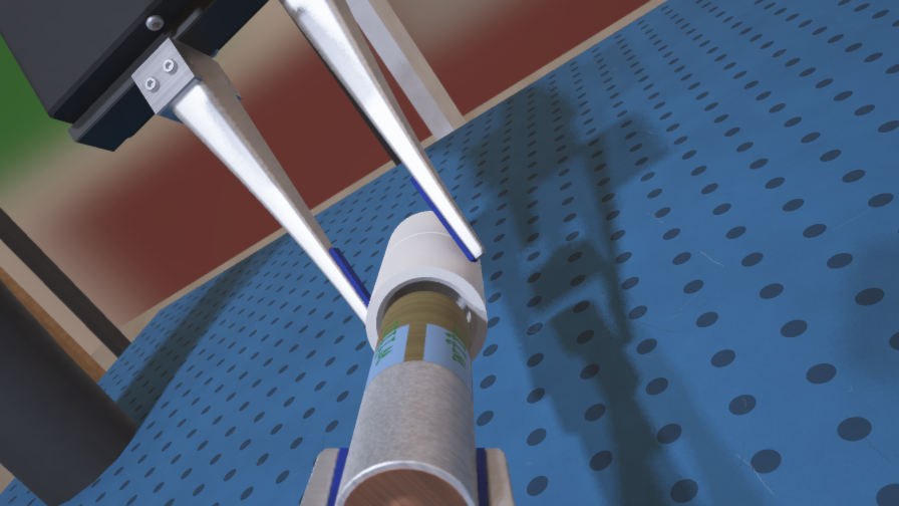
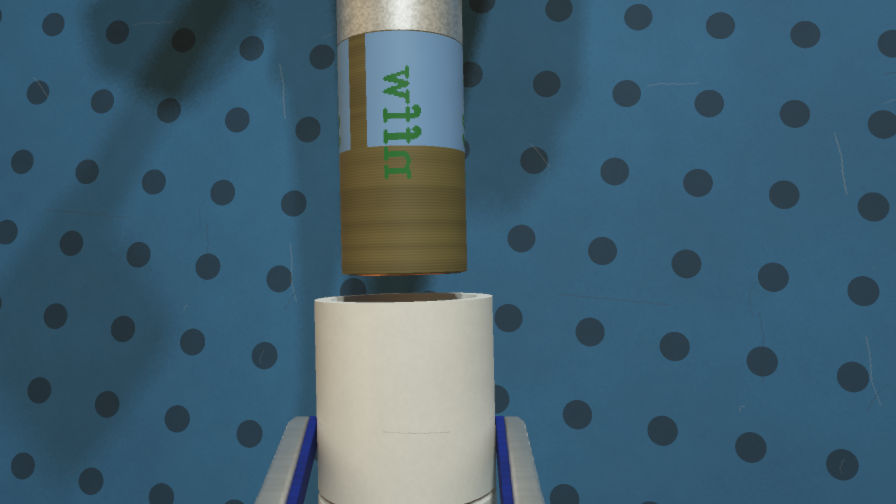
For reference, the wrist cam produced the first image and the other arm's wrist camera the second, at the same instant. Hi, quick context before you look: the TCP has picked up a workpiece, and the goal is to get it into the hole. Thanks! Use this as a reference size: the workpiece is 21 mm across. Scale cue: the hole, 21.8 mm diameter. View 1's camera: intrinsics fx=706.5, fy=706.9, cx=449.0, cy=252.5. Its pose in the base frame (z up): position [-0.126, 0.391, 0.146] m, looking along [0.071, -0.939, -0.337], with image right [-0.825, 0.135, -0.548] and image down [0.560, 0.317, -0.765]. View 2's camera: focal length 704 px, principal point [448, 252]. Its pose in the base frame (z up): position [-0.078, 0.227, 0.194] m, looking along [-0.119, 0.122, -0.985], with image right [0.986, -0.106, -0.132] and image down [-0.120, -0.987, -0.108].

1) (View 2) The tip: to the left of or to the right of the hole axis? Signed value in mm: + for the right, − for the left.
0

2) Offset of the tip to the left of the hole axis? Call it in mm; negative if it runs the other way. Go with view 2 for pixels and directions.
0

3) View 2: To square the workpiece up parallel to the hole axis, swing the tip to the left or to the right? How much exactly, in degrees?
0 degrees
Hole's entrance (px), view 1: [426, 325]
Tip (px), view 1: [425, 332]
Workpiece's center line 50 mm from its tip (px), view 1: [413, 448]
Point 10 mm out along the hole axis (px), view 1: [425, 341]
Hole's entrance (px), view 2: [404, 297]
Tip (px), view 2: [404, 273]
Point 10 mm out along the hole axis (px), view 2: [402, 237]
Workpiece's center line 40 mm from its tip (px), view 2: [400, 35]
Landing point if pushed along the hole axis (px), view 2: [405, 297]
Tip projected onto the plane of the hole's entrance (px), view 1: [426, 325]
